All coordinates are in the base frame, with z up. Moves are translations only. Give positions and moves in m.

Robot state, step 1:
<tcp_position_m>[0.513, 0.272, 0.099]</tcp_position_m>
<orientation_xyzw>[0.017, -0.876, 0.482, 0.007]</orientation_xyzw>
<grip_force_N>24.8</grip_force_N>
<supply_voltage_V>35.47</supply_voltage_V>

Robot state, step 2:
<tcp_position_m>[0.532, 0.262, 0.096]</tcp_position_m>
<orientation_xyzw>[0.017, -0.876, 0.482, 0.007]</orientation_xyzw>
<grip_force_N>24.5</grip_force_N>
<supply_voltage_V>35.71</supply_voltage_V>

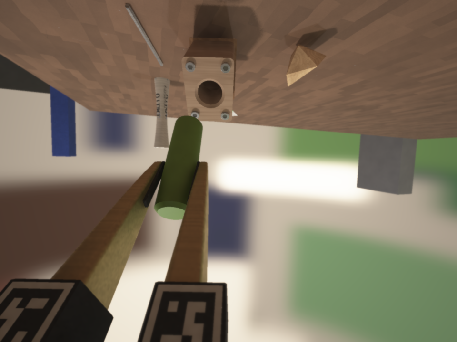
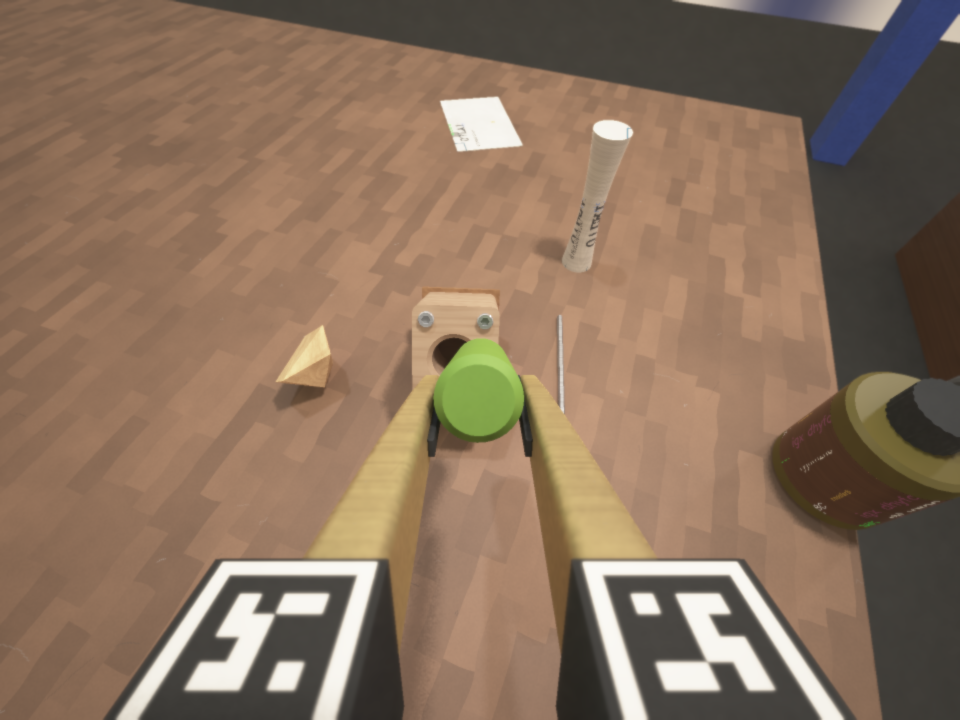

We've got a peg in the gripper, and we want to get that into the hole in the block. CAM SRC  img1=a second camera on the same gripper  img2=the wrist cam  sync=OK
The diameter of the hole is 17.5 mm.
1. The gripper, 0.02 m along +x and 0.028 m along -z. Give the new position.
[0.552, 0.262, 0.068]
